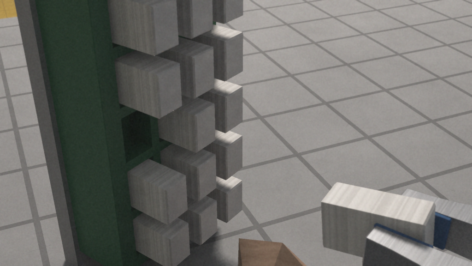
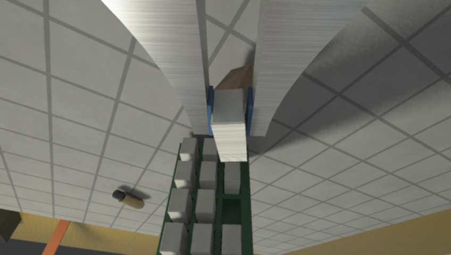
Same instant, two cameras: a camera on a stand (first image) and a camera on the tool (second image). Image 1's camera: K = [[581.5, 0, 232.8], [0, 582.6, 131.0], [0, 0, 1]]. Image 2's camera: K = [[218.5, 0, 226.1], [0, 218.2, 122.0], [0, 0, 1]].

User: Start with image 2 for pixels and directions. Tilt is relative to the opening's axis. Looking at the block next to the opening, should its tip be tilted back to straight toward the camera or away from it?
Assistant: Its tip should be tilted back toward the camera.
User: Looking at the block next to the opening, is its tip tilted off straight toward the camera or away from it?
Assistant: Its tip is tilted off away from the camera.
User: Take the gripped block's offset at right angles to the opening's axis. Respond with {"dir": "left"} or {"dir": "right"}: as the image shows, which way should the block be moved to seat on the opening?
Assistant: {"dir": "right"}
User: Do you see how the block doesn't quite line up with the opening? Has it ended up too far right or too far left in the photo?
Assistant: It's ended up too far left.
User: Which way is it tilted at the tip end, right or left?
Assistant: right
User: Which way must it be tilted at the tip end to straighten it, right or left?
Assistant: left
